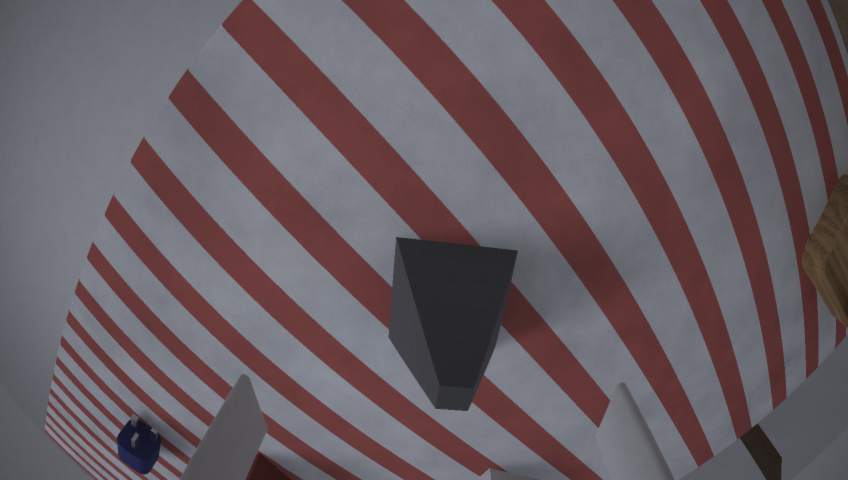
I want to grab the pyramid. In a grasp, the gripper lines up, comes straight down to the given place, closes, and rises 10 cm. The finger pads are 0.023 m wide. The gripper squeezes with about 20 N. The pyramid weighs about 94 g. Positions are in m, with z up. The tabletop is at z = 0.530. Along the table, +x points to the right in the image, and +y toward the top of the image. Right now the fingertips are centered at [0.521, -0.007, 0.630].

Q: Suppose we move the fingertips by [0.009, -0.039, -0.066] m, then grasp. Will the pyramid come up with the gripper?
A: Yes.

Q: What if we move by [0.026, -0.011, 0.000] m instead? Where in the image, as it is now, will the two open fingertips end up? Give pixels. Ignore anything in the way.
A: [353, 440] and [666, 424]

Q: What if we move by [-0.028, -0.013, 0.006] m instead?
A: [188, 430] and [504, 464]

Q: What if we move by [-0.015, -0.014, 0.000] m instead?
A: [229, 427] and [545, 448]

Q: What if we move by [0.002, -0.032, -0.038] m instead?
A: [317, 394] and [557, 398]

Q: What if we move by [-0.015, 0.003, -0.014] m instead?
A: [229, 361] and [545, 377]

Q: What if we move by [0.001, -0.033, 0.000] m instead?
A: [289, 470] and [579, 476]

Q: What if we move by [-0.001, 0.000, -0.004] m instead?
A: [259, 394] and [596, 403]
